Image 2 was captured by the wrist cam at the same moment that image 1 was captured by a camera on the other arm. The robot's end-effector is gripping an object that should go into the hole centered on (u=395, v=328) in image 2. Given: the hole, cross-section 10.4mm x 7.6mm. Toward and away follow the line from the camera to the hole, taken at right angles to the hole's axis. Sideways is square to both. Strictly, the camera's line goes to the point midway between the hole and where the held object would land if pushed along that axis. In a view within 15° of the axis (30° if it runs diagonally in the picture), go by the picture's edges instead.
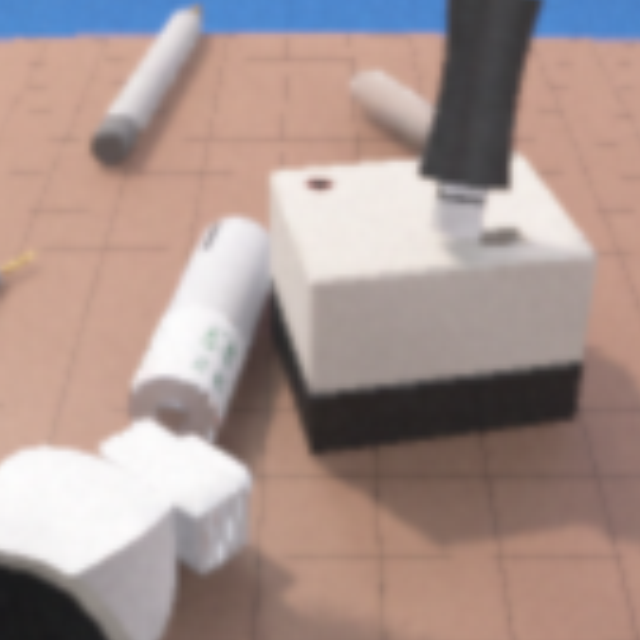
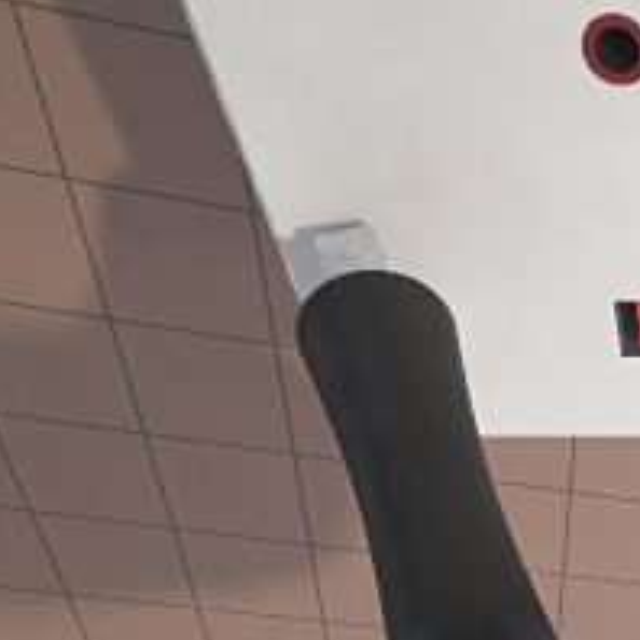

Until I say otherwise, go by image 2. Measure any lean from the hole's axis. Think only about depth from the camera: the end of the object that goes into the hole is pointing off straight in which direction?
Toward the camera
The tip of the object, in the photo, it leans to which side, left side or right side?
left
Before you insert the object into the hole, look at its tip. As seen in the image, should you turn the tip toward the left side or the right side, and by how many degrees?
The right side, 20 degrees
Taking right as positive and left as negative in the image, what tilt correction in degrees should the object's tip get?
20°
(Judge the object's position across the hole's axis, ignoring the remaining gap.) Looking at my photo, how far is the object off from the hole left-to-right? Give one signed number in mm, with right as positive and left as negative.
-5.5 mm
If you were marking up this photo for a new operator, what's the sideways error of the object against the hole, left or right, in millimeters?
Left, 5.5 mm
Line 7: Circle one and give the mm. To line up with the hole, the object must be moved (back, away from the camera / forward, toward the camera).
Back, away from the camera, 9.8 mm
